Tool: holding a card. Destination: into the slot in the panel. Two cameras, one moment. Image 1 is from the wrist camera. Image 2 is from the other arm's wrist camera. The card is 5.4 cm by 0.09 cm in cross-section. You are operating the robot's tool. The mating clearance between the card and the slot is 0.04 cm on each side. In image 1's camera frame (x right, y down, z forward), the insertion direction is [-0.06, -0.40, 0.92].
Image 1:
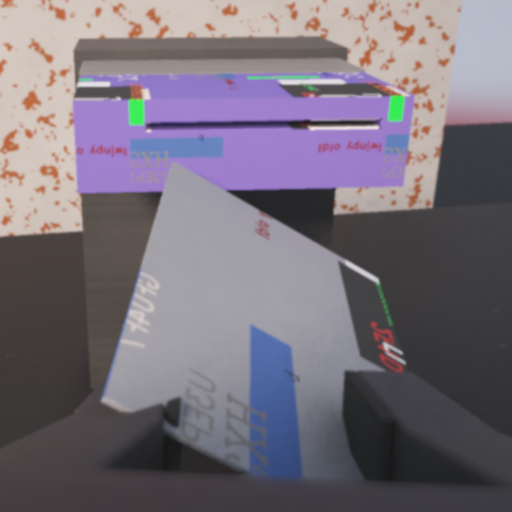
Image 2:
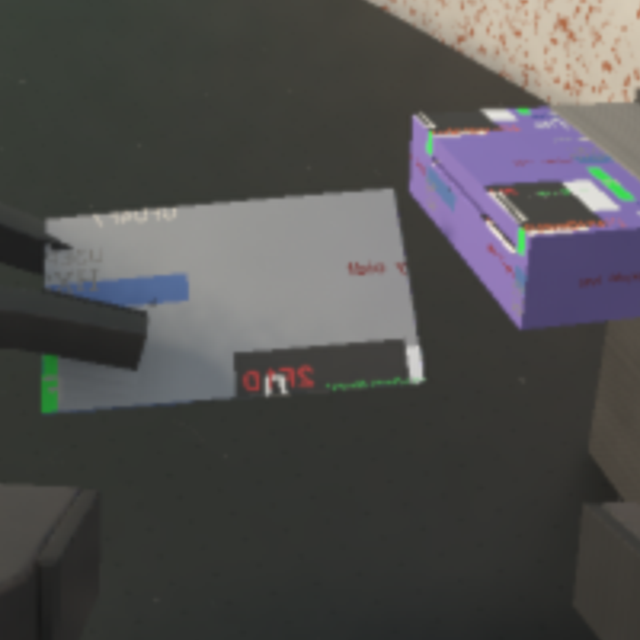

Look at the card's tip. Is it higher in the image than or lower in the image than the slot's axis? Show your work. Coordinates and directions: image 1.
Tip at (276, 222), slot at (265, 125)
Gap along the axis ≈ 14.4 mm
Pushed straight in, it lands at (265, 202)
Its miss has a component of 77.8 px toward the bottom of the picture
Scale that way ≈ 4.14 px/mm
Offset = 77.8 / 4.14 = 18.8 mm
=> Lower
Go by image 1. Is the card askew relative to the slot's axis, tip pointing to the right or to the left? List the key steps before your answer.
Tip at (276, 222)
50 mm back along its center line: (286, 341)
If it were straight, that would be at (337, 323)
The difference has a component of 48.3 px to the left
At about 6.04 px/mm, that's 48.3 / 6.04 = 8.0 mm
Its rear end leans asin(8.0 / 50) = 9° that way, so its tip points to the right
=> Right
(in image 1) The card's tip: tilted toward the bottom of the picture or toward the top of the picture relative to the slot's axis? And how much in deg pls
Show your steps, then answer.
Tip at (276, 222)
50 mm back along its center line: (286, 341)
If it were straight, that would be at (337, 323)
The difference has a component of 19.2 px toward the bottom of the picture
At about 5.46 px/mm, that's 19.2 / 5.46 = 3.5 mm
Its rear end leans asin(3.5 / 50) = 4° that way, so its tip points toward the top of the picture
=> 4° up
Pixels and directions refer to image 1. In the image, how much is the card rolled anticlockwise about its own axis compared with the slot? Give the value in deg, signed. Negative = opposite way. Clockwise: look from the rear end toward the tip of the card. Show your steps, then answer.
Across its tip, its midline runs from (177, 165) to (371, 276)
Matched to the slot, that would run from (163, 218) to (393, 226)
So it's rolled about 30° clockwise
=> -30
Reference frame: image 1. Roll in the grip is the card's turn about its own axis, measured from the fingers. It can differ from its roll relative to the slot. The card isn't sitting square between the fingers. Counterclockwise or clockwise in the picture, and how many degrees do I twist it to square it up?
Counterclockwise, 29°
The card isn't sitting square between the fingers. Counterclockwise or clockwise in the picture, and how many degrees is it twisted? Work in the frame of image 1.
Clockwise, 29°
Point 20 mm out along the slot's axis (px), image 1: (282, 145)
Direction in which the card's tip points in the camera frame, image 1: [0.10, -0.46, 0.88]
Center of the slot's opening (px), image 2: (470, 200)
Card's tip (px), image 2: (408, 280)
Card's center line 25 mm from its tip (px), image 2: (302, 289)
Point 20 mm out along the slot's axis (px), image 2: (387, 206)
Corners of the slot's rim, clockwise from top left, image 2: (433, 157), (513, 244), (512, 251), (433, 163)
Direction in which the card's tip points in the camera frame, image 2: [0.99, -0.08, -0.06]
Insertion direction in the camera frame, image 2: [0.99, -0.10, 0.11]
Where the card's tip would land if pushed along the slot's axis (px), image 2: (466, 275)
